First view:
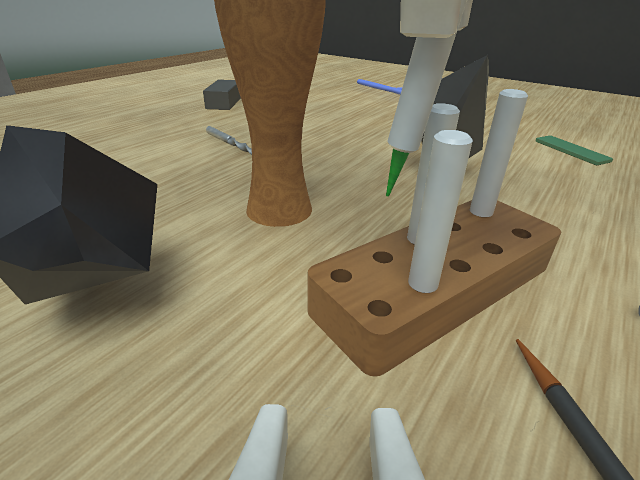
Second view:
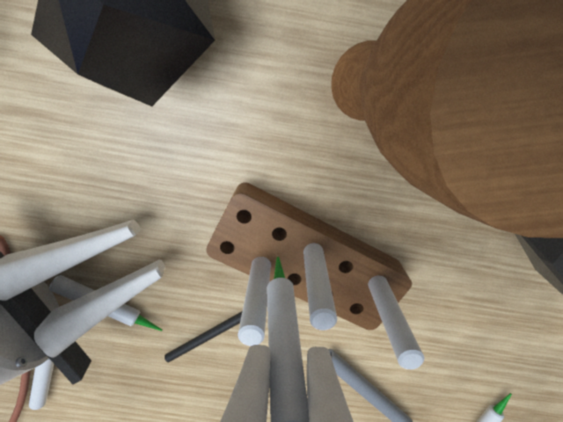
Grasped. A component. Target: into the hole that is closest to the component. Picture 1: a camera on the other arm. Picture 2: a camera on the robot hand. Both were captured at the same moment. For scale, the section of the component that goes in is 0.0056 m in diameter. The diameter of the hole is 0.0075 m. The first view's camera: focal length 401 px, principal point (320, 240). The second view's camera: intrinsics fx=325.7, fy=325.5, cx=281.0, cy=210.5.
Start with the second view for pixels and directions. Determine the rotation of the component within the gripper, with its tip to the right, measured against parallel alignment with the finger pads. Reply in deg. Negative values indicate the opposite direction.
-5
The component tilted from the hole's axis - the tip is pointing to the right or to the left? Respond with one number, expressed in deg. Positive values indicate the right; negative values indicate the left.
-5
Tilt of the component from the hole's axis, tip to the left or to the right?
left
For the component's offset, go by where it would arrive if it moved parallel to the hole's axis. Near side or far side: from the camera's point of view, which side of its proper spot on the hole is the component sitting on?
Near side
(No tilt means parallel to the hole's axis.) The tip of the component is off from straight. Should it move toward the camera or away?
away
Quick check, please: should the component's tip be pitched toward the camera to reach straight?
No
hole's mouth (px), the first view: (382, 257)
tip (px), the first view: (387, 195)
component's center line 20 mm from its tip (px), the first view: (404, 138)
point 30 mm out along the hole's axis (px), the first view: (392, 182)
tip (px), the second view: (277, 257)
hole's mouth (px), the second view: (279, 234)
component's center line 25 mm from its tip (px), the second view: (281, 301)
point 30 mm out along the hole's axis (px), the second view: (277, 266)
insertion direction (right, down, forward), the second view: [0.02, -0.38, 0.93]
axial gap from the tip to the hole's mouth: 24.9 mm
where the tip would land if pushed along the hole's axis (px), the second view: (279, 232)
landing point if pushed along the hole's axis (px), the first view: (379, 256)
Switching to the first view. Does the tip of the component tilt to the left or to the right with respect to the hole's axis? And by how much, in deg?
9° left
